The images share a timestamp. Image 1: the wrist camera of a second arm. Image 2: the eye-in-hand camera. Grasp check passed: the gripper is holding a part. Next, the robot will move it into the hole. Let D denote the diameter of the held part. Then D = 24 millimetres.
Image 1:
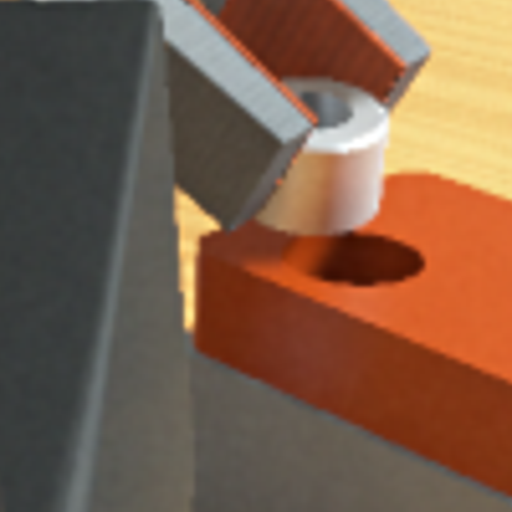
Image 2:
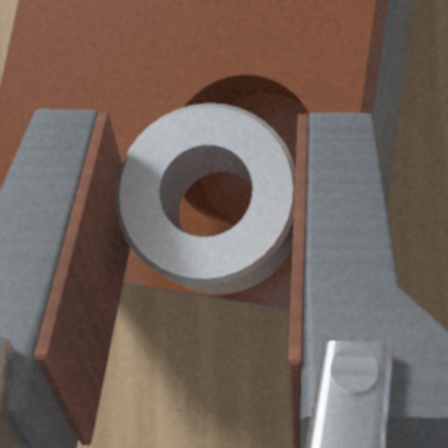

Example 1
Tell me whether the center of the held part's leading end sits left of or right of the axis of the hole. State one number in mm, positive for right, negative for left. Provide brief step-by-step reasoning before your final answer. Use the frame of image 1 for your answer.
Leading end at (308, 197), hole at (352, 257)
Gap along the axis ≈ 7.8 mm
Pushed straight in, it lands at (306, 239)
Its miss has a component of 47.7 px left
Scale that way ≈ 5.9 px/mm
Offset = 47.7 / 5.9 = 8.1 mm
Final answer: -8.1

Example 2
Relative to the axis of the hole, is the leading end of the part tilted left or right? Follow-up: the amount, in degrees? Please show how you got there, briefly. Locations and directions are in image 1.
Leading end at (308, 197)
10 mm back along its center line: (312, 145)
If it were straight, that would be at (312, 140)
The difference has a component of 1.0 px right
At about 6.0 px/mm, that's 1.0 / 6.0 = 0.2 mm
Its back end leans asin(0.2 / 10) = 1° that way, so its leading end points left
Final answer: 1 deg left

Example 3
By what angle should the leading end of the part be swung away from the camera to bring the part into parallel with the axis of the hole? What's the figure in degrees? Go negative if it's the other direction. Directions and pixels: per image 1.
-11

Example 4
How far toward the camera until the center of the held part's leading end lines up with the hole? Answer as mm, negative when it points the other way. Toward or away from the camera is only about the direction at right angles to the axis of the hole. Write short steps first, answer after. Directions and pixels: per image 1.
Image 1: leading end at (308, 197), hole at (352, 257)
Image 2: leading end at (220, 211), hole at (242, 148)
Let g be the gap along the axis, d the offset away from image 1's camera, and s the offset to the right in image 1
s ≈ -8.1 mm
In image 1 it looks 9.6 mm out along the axis: 0.93 g + 0.37 d = 9.6
In image 2 it looks 9.8 mm across the axis (down is positive): 0.87 d - 0.49 s = 9.8
Solving: g = 7.7 mm, d = 6.7 mm
Final answer: 6.7
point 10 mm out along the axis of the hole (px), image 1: (356, 201)
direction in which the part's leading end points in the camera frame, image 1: [-0.08, 0.80, 0.60]
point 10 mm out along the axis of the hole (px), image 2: (225, 140)
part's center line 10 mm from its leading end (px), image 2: (212, 199)
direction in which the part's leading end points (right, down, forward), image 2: [0.01, 0.31, 0.95]
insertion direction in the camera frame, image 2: [0.17, 0.19, 0.97]
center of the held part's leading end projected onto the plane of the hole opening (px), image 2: (233, 214)
